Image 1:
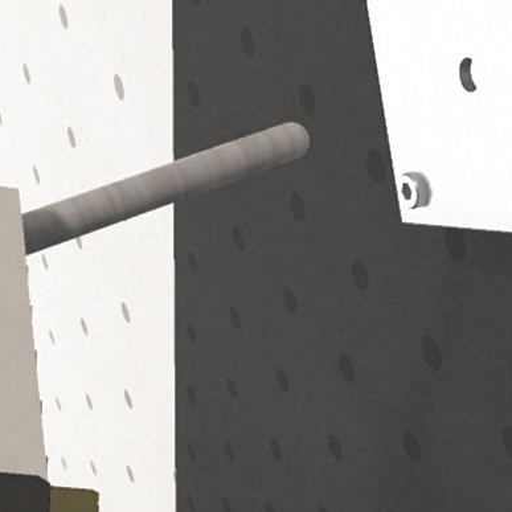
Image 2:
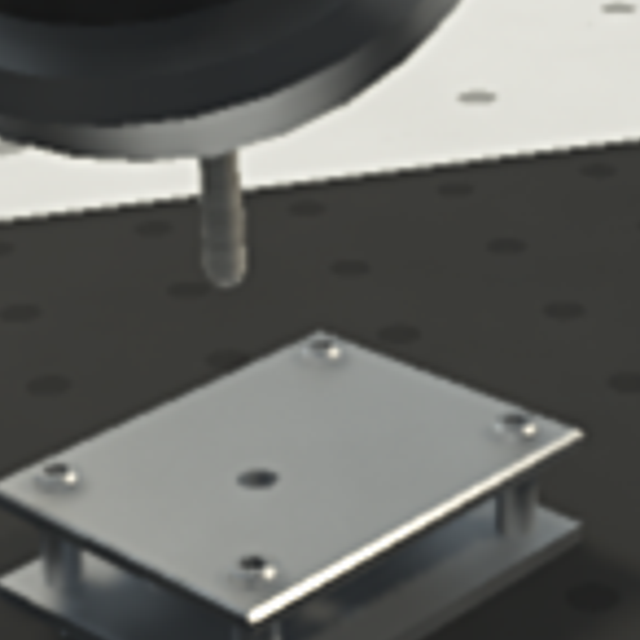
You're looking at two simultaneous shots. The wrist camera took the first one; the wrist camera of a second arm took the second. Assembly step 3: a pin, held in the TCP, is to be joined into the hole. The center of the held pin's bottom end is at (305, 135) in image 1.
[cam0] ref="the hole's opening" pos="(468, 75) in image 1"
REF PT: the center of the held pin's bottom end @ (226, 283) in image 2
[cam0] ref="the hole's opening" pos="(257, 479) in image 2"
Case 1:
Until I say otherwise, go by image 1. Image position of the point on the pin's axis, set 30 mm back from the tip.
(83, 213)

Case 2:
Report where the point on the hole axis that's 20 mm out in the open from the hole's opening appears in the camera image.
(337, 104)

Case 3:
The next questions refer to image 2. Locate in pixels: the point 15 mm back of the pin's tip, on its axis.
(218, 159)

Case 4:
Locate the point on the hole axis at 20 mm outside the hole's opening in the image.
(251, 316)

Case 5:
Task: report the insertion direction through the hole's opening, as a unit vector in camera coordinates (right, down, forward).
[0.01, 0.93, 0.36]

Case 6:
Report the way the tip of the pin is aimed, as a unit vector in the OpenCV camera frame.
[0.02, 0.89, 0.46]

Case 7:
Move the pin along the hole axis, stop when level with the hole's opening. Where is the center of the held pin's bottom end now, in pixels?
(235, 486)

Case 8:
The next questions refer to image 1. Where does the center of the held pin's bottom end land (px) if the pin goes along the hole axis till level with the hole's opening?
(468, 97)

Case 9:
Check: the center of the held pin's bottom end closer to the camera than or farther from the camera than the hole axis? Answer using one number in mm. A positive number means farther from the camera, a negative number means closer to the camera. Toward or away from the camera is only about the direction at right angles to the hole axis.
0.9

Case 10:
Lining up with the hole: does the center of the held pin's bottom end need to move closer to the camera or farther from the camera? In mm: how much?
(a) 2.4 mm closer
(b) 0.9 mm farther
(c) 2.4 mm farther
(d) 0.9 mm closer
d

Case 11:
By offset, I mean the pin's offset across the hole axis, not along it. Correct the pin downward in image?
No

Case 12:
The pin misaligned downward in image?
Yes

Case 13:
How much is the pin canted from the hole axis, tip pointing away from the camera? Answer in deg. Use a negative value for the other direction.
4

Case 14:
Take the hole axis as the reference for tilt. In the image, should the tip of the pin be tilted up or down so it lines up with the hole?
down

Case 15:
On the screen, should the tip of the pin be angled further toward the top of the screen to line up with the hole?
No

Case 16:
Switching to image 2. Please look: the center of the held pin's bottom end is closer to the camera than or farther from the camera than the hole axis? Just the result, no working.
Closer
